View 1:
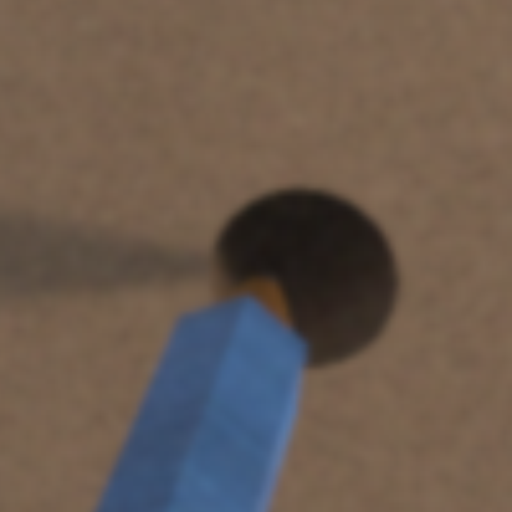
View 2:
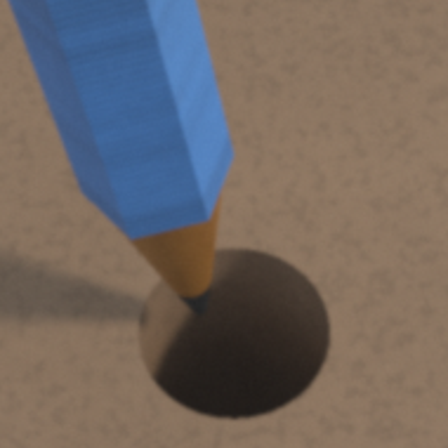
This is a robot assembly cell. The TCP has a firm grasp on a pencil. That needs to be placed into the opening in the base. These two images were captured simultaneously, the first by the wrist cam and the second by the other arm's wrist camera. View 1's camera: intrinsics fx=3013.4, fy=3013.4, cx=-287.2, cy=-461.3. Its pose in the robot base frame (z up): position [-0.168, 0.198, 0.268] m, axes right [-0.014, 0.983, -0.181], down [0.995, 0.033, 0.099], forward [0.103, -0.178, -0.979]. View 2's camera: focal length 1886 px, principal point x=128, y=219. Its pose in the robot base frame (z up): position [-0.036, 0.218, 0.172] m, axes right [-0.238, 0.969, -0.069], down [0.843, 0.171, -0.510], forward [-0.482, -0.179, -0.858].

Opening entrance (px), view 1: x=303, y=278
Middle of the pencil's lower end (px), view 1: x=268, y=277
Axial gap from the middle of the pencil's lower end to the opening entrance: 1.6 mm
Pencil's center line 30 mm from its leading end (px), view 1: x=210, y=439
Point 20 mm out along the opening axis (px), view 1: x=306, y=382
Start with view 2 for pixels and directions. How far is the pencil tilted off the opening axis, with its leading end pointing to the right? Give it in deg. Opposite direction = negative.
+7
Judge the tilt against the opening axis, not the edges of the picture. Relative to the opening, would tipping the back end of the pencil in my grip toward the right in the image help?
Yes
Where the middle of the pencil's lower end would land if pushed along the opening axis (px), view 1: x=268, y=270
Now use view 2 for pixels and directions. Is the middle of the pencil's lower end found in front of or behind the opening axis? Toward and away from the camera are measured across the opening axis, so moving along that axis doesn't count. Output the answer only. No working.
Behind
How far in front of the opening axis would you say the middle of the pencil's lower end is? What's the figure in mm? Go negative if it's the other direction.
-1.0
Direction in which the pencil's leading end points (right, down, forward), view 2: [0.18, 0.52, 0.83]
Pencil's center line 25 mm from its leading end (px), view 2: x=134, y=100
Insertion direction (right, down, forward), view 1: [0.18, -0.10, 0.98]
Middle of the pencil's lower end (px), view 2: x=199, y=309
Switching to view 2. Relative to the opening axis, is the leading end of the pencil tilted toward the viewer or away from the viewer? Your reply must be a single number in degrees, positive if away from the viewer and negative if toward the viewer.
-2
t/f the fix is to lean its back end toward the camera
true
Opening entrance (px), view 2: x=233, y=331
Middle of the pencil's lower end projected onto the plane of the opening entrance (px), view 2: x=200, y=320
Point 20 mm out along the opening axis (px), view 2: x=227, y=178
